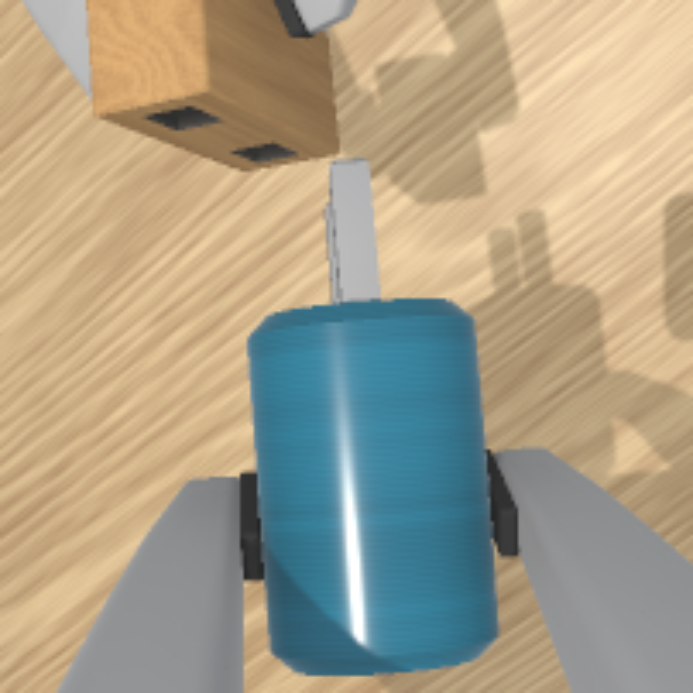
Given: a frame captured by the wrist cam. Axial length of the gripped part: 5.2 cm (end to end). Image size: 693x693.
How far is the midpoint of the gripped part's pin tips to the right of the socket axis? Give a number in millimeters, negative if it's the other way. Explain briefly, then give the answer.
Tip at (344, 186), socket at (227, 136)
Gap along the axis ≈ 8.3 mm
Pushed straight in, it lands at (337, 114)
Its miss has a component of 111.3 px right
Scale that way ≈ 8.67 px/mm
Offset = 111.3 / 8.67 = 12.8 mm
Answer: +12.8
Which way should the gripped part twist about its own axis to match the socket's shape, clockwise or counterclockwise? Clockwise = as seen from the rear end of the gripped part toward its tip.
Counterclockwise
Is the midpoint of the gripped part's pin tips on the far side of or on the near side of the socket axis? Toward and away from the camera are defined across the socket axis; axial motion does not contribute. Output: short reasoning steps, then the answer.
Tip at (344, 186), socket at (227, 136)
Gap along the axis ≈ 8.3 mm
Pushed straight in, it lands at (337, 114)
Its miss has a component of 12.4 px to the near side
Scale that way ≈ 2.12 px/mm
Offset = 12.4 / 2.12 = 5.8 mm
Answer: Near side
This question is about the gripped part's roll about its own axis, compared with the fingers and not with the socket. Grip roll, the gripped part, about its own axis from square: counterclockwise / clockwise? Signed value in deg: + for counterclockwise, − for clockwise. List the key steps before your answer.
Across its tip, its midline runs from (326, 187) to (361, 184)
Square in the fingers, that would run from (326, 187) to (361, 184)
So it's rolled about 0°
Answer: 0
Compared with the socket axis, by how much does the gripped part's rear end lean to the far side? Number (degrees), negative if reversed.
0
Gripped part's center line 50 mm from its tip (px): (379, 634)
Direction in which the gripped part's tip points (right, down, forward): [-0.07, -0.99, 0.10]
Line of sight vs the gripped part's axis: 78°
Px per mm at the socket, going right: 8.5
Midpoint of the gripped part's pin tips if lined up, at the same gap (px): (233, 206)
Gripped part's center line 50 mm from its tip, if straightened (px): (383, 634)
